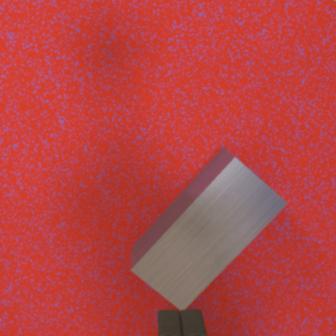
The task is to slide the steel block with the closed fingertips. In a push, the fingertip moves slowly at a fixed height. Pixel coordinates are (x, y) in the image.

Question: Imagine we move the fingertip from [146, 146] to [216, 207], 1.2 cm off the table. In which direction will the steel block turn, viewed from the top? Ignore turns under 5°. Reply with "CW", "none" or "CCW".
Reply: CW
